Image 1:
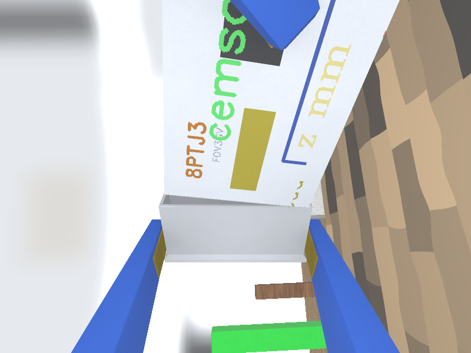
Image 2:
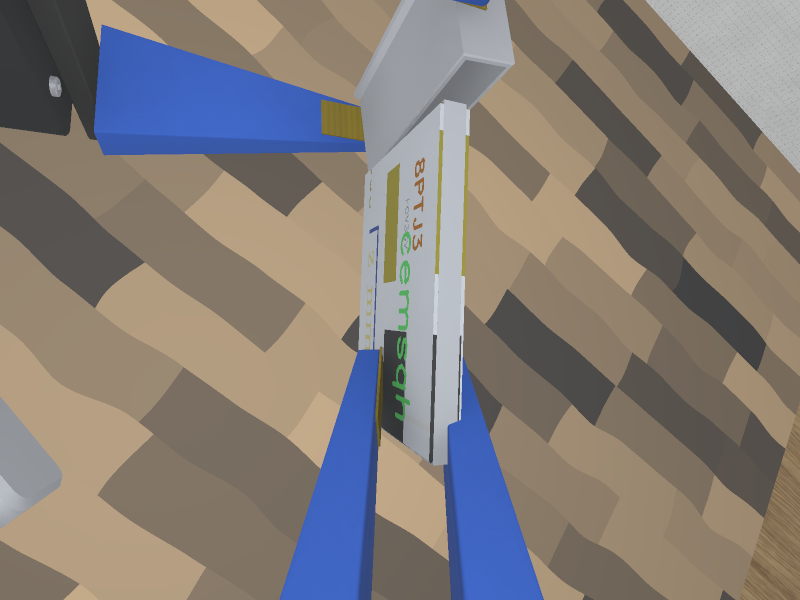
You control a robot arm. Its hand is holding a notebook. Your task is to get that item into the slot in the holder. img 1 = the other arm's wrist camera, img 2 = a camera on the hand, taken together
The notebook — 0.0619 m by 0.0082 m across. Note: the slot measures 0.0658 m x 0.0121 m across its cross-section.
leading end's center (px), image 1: (237, 196)
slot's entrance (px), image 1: (235, 196)
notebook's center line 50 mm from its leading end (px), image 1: (261, 83)
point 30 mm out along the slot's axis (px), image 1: (235, 136)
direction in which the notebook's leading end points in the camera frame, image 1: [-0.15, 0.79, 0.60]
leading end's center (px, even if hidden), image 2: (407, 145)
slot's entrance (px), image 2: (427, 131)
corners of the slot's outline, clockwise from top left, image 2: (465, 59), (506, 67), (403, 176), (373, 174)
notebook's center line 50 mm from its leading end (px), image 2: (401, 307)
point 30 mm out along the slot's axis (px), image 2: (439, 222)
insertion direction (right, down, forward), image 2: [-0.12, -0.98, 0.14]
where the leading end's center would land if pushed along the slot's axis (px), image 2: (405, 130)
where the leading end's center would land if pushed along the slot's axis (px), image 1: (237, 205)
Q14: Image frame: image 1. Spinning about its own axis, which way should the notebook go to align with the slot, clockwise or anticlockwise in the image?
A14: It should go clockwise.
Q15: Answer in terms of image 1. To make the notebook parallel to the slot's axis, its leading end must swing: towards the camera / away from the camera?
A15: towards
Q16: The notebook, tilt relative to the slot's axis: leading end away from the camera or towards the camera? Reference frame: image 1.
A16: away
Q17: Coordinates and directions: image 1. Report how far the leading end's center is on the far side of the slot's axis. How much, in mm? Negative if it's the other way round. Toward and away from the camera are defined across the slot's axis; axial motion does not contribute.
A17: -7.1
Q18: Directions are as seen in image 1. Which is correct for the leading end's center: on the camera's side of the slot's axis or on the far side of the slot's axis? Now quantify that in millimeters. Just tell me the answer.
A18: camera's side, 7.1 mm
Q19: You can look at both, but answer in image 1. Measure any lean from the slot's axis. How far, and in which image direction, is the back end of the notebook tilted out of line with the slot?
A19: 9° to the right
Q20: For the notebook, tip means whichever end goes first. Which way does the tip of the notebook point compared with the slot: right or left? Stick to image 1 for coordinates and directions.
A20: Left
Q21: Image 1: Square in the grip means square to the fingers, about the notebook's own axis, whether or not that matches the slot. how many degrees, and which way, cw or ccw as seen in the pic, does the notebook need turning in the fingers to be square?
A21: 23° ccw
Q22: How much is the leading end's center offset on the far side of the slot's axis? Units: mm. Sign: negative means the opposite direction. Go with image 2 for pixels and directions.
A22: -2.5
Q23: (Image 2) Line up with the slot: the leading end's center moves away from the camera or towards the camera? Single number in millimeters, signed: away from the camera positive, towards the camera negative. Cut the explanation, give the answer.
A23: +2.5
